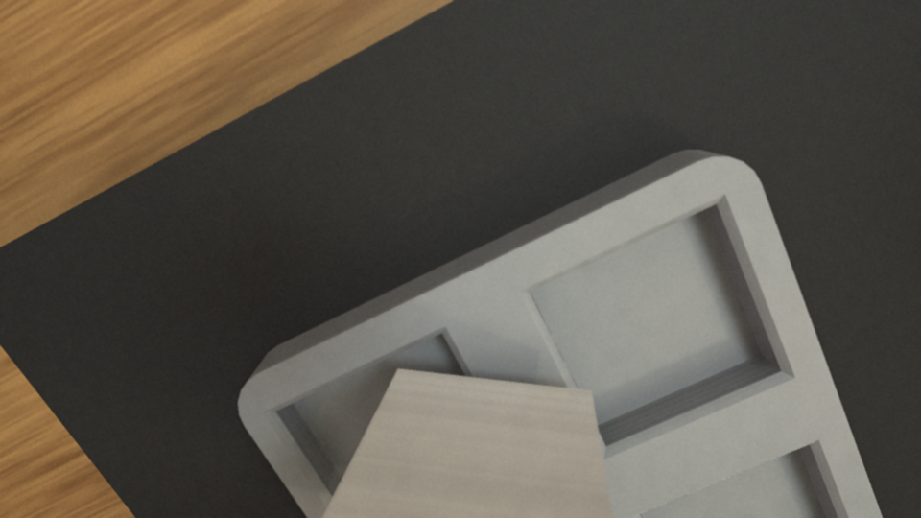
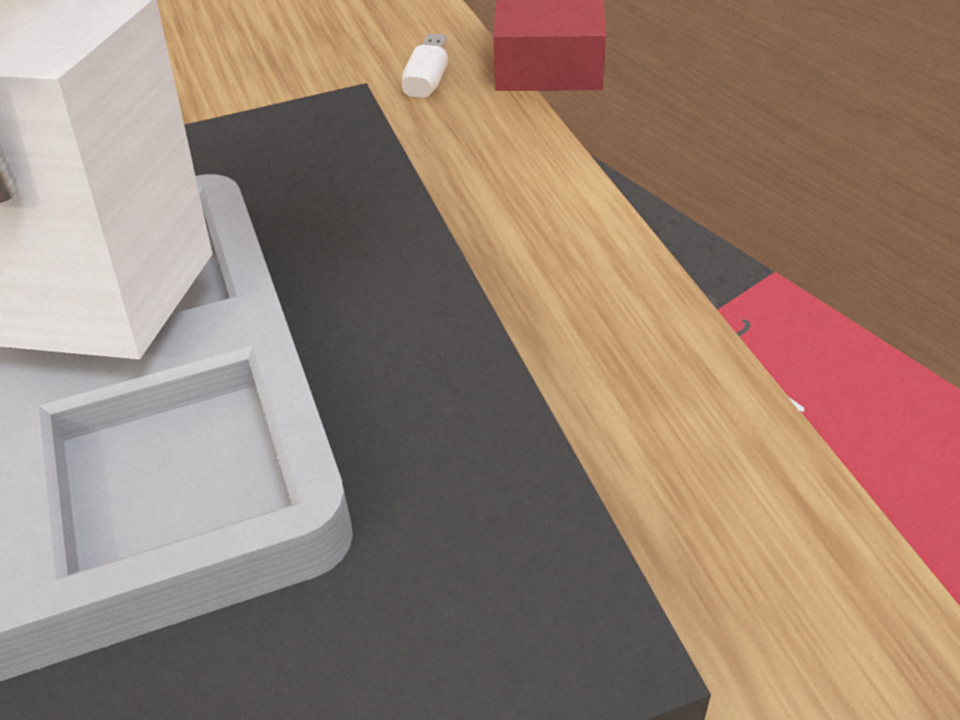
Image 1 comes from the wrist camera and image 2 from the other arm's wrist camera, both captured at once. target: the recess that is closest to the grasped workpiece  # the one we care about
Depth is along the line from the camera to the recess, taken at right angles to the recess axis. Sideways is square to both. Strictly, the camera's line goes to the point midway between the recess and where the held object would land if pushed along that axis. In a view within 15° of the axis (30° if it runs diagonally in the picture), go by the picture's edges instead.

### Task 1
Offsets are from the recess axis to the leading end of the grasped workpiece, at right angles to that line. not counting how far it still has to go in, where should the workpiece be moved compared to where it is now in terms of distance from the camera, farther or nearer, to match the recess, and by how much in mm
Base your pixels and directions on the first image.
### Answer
farther, 2.5 mm
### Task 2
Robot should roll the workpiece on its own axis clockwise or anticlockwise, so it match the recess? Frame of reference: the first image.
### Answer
anticlockwise
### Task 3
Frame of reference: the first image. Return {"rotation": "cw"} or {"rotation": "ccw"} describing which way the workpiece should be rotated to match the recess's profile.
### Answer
{"rotation": "ccw"}
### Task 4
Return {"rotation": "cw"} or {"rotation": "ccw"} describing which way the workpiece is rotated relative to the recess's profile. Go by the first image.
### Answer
{"rotation": "cw"}
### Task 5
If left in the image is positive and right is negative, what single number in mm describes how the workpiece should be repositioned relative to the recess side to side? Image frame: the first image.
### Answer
+22.2 mm
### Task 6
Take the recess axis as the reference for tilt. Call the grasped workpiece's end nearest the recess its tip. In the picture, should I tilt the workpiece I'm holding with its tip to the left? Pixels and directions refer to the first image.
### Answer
Yes
